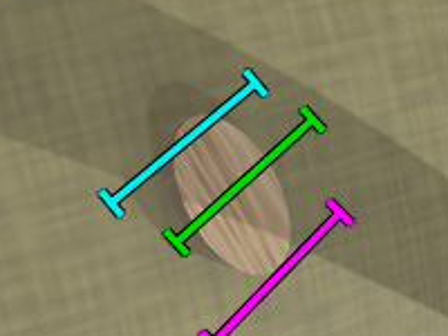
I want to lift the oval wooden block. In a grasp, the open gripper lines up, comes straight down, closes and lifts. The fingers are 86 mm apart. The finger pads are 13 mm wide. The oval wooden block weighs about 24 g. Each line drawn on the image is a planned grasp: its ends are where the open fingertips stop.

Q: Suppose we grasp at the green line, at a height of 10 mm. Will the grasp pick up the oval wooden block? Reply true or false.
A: true
